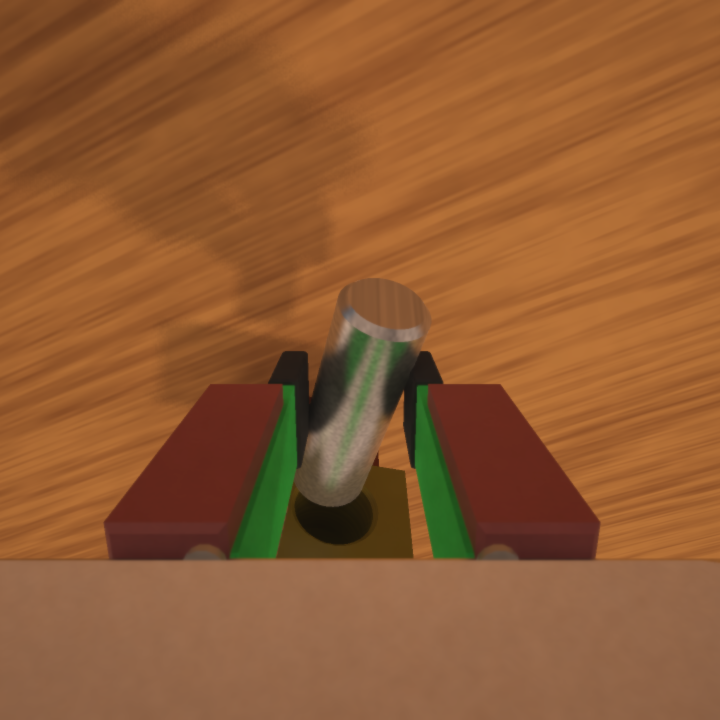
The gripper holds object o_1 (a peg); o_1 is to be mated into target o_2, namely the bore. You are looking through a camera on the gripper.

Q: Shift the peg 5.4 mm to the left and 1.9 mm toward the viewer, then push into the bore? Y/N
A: No. That move goes the wrong way. Swing the peg's rear end 5° away from the viewer, pivoting on its tip. Move the peg 5.4 mm to the right and 1.9 mm toward the viewer. Then slide it straight in.
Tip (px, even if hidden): x=327, y=478
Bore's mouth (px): x=335, y=506
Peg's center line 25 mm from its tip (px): x=343, y=430
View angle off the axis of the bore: 39°
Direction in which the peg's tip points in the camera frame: [-0.23, 0.71, 0.66]
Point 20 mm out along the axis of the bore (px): x=348, y=467
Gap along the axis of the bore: 9.9 mm
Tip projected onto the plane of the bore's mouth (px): x=321, y=497
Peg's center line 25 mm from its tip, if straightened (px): x=344, y=425
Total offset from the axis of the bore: 5.8 mm
